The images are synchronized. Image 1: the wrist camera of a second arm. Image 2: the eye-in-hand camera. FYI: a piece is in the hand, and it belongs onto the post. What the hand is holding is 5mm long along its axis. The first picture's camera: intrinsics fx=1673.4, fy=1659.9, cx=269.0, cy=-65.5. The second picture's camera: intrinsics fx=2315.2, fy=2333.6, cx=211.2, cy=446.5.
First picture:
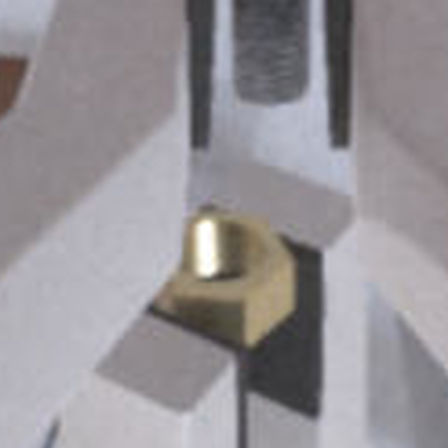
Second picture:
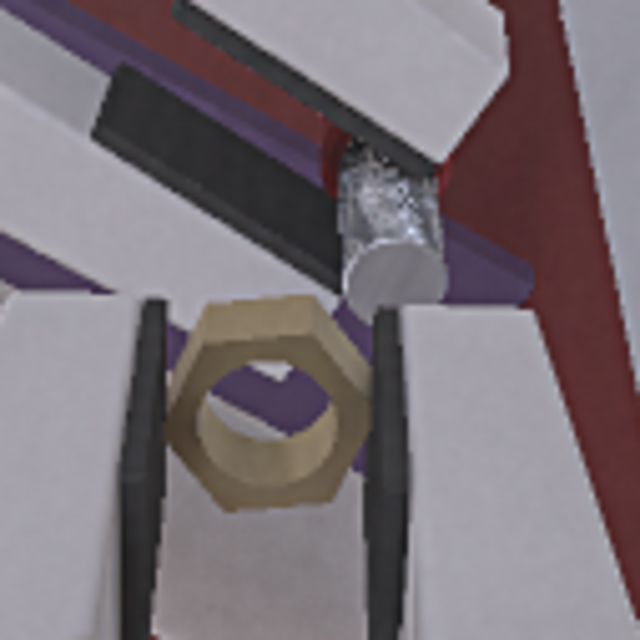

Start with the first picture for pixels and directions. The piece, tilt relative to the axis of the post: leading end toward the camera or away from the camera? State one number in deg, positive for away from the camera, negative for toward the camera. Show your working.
Leading end at (220, 250)
10 mm back along its center line: (225, 347)
If it were straight, that would be at (222, 346)
The difference has a component of 1.0 px toward the camera
At about 9.12 px/mm, that's 1.0 / 9.12 = 0.1 mm
Its back end leans asin(0.1 / 10) = 1° that way, so its leading end points away from the camera
Answer: +1
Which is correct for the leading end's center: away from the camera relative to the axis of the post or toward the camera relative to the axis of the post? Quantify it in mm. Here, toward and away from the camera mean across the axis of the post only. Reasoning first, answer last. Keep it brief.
The first picture: leading end at (220, 250), post at (271, 87)
The second picture: leading end at (269, 380), post at (394, 285)
Let g be the gap along the axis, d the offset away from the first picture's camera, and s the offset to the right in the first picture
s ≈ -4.1 mm
In the first picture it looks 12.4 mm out along the axis: 0.81 g - 0.59 d - 0.01 s = 12.4
In the second picture it looks 4.4 mm out along the axis: 0.43 g + 0.58 d - 0.69 s = 4.4
Solving: g = 11.2 mm, d = -5.6 mm
Answer: toward, 5.6 mm
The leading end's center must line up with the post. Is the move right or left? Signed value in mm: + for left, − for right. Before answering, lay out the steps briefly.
Leading end at (220, 250), post at (271, 87)
Gap along the axis ≈ 11.2 mm
Pushed straight on, it lands at (216, 134)
Its miss has a component of 55.3 px left
Scale that way ≈ 13.55 px/mm
Offset = 55.3 / 13.55 = 4.1 mm
Answer: -4.1
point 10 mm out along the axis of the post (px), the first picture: (272, 190)
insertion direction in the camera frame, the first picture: [-0.01, -0.86, -0.51]
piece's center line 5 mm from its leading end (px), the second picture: (267, 423)
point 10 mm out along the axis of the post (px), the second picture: (400, 367)
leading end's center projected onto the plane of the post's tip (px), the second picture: (272, 288)
